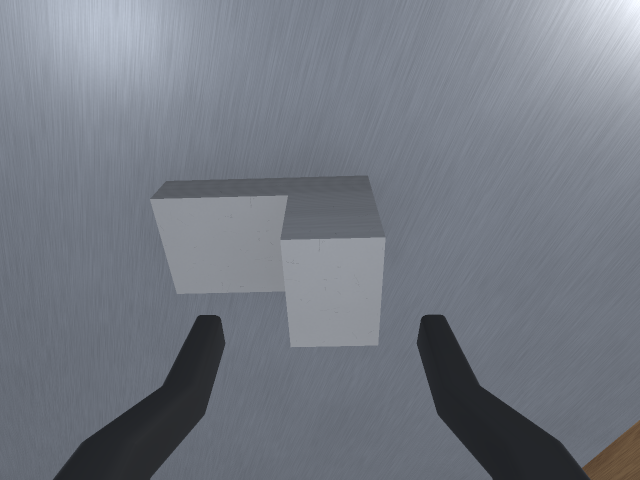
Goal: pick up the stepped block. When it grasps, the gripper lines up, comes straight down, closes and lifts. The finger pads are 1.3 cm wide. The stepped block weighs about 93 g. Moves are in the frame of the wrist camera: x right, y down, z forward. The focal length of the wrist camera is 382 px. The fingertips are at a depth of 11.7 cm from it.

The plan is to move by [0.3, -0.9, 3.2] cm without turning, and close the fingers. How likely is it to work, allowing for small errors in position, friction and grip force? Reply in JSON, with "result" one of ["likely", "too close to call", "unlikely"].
{"result": "likely"}

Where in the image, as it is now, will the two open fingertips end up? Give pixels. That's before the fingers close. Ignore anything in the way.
[252, 288] and [405, 288]

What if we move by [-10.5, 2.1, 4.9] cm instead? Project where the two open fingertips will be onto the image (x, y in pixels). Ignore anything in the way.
[9, 352] and [147, 352]

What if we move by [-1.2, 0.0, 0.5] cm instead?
[189, 328] and [377, 327]

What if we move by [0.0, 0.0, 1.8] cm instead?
[235, 319] and [405, 319]
